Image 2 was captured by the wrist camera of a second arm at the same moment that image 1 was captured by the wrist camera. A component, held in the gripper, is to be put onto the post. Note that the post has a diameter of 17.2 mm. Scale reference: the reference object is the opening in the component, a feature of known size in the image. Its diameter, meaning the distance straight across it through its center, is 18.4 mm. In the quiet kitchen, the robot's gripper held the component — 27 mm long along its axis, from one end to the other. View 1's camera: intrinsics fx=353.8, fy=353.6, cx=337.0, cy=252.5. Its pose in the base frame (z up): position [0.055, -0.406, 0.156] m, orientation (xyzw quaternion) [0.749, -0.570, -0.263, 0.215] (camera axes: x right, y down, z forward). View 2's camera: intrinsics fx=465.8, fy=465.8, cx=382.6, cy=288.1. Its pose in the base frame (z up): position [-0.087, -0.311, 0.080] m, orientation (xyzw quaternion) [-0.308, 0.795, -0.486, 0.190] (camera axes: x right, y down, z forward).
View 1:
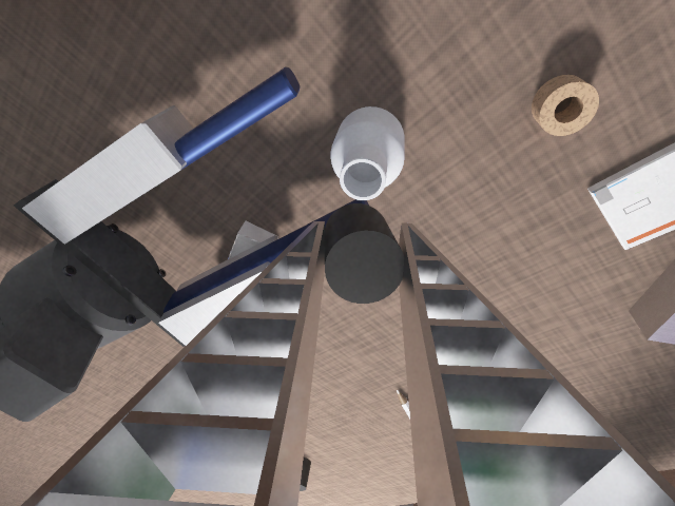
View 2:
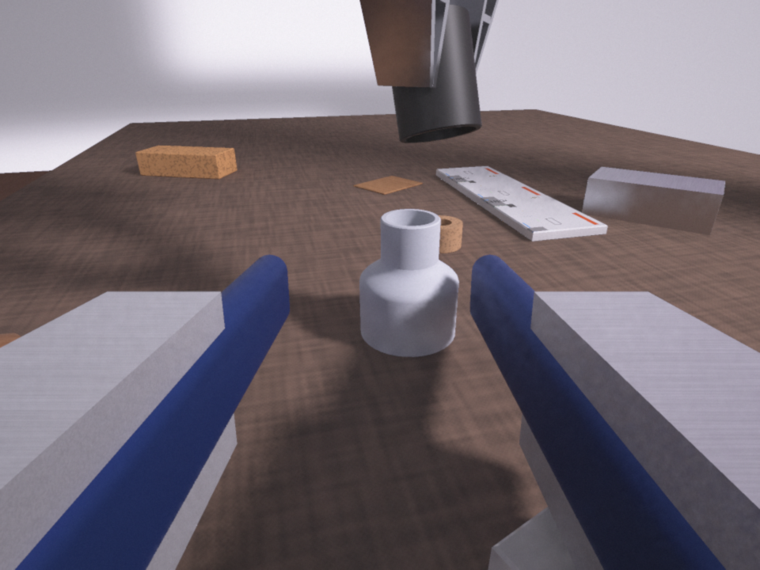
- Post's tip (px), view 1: (362, 180)
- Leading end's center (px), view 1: (356, 234)
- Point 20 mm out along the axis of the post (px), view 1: (356, 208)
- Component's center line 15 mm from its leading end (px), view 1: (360, 251)
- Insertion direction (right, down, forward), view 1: [0.15, -0.62, 0.77]
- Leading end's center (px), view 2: (440, 134)
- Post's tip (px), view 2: (410, 217)
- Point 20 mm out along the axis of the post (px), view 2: (412, 145)
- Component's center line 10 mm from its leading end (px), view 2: (435, 94)
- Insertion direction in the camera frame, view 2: [0.00, 0.89, 0.45]
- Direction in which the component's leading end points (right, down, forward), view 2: [0.15, 0.97, 0.16]
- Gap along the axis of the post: 23.3 mm
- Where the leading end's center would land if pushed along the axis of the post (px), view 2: (435, 221)
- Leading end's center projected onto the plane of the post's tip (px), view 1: (362, 198)

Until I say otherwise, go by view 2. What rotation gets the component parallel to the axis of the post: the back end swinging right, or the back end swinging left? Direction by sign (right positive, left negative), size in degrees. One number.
10

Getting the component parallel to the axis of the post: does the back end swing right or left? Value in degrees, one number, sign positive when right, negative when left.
10

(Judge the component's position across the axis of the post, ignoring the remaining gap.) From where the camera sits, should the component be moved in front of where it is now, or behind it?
behind

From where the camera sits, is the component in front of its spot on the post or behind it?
in front

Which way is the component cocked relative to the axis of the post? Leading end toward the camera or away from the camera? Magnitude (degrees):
17 degrees toward

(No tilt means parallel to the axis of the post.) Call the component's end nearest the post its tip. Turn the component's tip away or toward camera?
away

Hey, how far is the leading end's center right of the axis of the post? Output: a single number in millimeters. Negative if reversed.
7.2
